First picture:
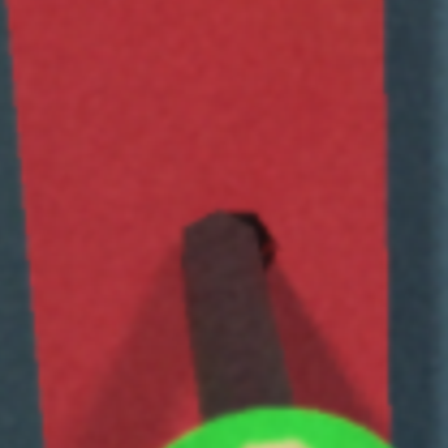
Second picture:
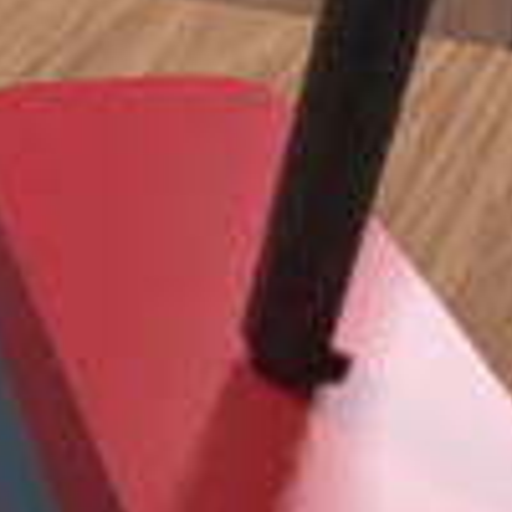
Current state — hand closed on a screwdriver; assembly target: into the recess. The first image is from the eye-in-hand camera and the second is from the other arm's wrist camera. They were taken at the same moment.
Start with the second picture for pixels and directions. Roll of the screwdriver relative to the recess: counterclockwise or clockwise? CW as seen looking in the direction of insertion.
counterclockwise
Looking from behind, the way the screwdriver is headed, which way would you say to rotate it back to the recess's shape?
Clockwise.
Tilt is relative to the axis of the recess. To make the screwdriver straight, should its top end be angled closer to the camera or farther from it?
It should be angled closer to the camera.
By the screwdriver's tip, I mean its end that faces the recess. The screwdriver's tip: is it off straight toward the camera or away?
Toward, by 2°.
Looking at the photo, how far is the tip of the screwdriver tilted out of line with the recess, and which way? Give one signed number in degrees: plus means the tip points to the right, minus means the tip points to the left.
-6°
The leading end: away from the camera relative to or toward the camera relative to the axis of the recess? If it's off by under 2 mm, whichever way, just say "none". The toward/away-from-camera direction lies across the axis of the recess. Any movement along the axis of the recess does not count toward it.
none
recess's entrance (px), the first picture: (234, 250)
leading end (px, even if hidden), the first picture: (217, 244)
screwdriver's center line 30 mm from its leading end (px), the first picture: (243, 389)
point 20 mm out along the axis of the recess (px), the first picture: (224, 341)
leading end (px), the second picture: (282, 350)
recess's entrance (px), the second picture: (302, 361)
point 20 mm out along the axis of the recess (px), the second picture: (340, 116)
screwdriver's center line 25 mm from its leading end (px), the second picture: (367, 36)
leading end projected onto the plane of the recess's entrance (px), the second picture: (281, 357)
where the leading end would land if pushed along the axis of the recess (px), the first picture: (217, 241)
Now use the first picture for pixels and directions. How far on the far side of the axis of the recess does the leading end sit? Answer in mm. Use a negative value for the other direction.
-1
